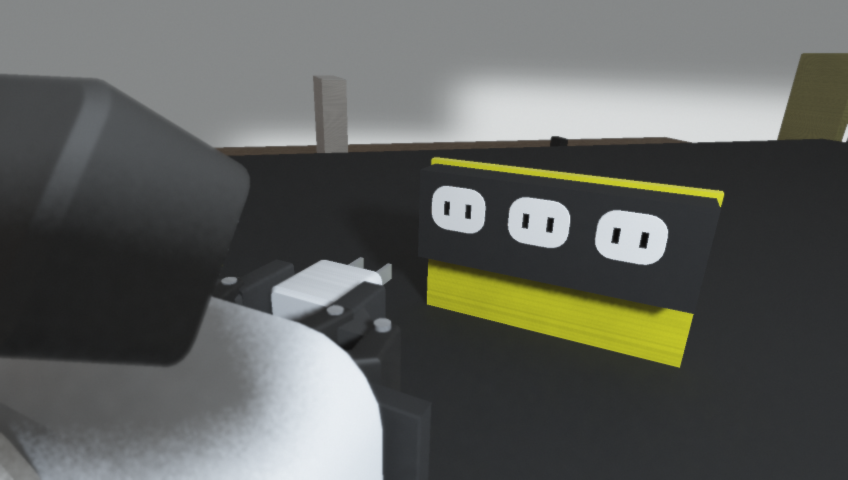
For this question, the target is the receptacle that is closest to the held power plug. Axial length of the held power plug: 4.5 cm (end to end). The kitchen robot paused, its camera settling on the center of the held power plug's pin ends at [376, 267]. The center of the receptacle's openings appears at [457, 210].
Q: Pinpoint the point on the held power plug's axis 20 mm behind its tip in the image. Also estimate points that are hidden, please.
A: [347, 287]
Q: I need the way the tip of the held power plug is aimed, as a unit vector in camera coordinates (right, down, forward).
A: [0.43, -0.31, 0.85]
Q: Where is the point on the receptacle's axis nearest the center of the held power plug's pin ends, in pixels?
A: [374, 267]
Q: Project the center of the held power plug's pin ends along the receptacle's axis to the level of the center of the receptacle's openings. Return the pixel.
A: [458, 210]
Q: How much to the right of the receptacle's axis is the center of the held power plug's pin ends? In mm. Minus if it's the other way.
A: +0.5
